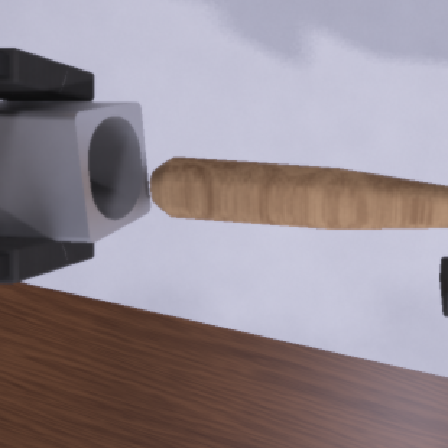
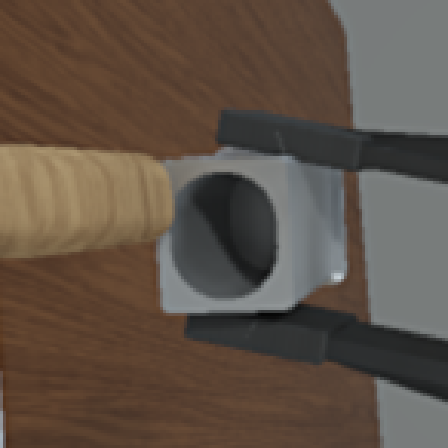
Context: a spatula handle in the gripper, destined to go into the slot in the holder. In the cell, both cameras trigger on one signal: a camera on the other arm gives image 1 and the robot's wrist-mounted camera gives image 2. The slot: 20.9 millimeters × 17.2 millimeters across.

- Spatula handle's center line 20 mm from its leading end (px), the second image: (92, 199)
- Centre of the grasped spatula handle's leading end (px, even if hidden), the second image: (149, 198)
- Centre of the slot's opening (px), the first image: (117, 168)

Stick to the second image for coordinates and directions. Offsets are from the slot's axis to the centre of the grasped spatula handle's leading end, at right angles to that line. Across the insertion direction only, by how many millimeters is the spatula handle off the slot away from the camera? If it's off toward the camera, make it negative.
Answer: +9 mm
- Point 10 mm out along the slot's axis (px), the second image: (205, 242)

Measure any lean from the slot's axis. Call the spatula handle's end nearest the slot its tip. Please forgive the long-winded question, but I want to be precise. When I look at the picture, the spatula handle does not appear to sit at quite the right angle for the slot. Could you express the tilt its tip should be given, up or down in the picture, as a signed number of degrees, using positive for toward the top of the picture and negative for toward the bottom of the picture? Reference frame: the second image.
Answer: +4°

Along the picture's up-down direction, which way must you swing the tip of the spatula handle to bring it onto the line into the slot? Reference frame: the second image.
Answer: Upward

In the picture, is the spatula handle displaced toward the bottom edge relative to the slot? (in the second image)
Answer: No

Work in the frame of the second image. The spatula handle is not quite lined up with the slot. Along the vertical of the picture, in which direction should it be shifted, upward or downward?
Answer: Downward
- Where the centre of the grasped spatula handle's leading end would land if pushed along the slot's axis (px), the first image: (149, 185)
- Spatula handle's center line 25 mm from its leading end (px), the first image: (267, 194)

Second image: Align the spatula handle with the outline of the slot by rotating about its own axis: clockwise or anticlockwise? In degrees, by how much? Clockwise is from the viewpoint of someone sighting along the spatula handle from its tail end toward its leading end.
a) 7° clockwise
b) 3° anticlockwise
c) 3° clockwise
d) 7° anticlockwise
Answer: a
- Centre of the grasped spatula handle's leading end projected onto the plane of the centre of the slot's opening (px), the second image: (153, 197)
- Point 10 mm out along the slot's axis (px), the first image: (164, 169)

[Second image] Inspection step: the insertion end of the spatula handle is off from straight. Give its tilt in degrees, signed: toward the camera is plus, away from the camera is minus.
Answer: 2°

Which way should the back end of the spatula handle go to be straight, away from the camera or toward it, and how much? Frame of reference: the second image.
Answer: Toward the camera, 2 degrees.
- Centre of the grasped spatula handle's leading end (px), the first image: (157, 185)
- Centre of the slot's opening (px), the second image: (223, 235)
